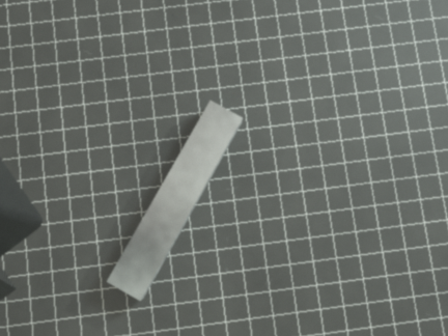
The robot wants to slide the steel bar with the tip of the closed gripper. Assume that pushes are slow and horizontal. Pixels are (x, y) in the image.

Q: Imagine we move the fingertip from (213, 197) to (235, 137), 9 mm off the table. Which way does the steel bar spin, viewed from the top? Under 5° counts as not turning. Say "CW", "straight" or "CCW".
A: straight
